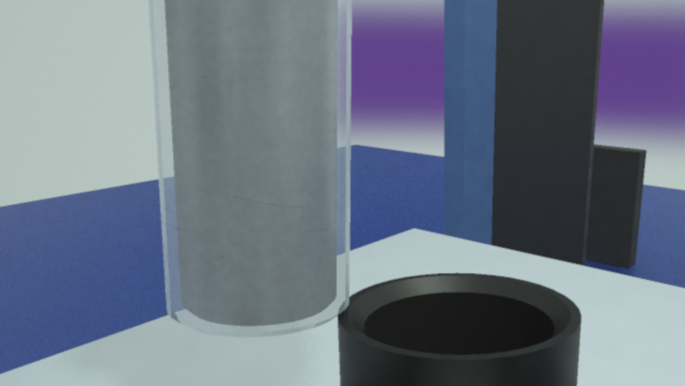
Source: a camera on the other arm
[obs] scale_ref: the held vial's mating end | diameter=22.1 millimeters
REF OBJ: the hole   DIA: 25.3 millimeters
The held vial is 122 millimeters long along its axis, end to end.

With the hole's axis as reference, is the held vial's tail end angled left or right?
right
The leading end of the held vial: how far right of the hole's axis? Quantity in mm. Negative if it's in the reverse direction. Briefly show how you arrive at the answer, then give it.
Tip at (261, 309), hole at (459, 308)
Gap along the axis ≈ 0.6 mm
Pushed straight in, it lands at (262, 313)
Its miss has a component of 197.6 px left
Scale that way ≈ 7.76 px/mm
Offset = 197.6 / 7.76 = 25.5 mm
Final answer: -25.5
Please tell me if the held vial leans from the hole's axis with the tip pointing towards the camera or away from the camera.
towards
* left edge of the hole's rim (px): (363, 312)
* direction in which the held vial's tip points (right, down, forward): [-0.05, 0.97, 0.23]
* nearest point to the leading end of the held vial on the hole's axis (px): (459, 304)
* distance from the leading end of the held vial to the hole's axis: 25.5 mm
